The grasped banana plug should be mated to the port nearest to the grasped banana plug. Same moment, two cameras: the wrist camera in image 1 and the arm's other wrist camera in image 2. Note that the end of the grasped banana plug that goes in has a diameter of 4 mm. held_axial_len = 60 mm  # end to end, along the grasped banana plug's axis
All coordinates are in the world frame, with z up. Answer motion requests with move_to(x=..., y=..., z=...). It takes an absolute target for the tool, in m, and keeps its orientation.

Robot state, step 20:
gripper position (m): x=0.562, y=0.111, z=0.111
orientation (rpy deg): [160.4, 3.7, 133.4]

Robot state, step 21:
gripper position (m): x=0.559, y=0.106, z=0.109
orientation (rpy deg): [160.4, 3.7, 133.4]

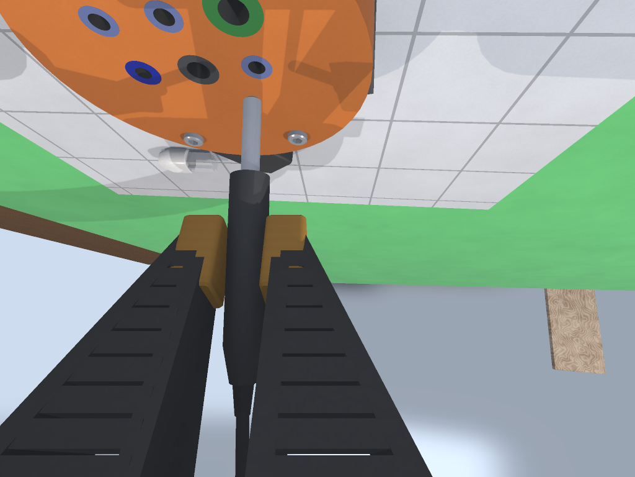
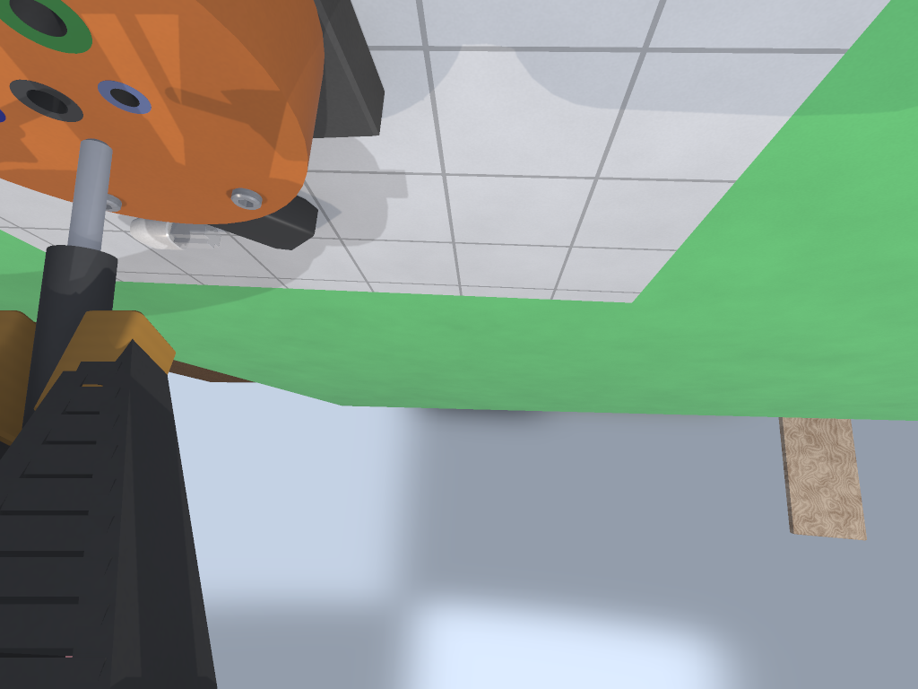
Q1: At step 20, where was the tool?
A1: x=0.562, y=0.111, z=0.111
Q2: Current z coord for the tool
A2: 0.109 m
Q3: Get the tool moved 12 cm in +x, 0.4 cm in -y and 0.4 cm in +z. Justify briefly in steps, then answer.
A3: Now at x=0.559, y=0.106, z=0.109
Move by x=0.120, y=-0.004, z=0.004
x: 0.559 + 0.120 = 0.679
y: 0.106 - 0.004 = 0.102
z: 0.109 + 0.004 = 0.113
Final answer: move_to(x=0.679, y=0.102, z=0.113)
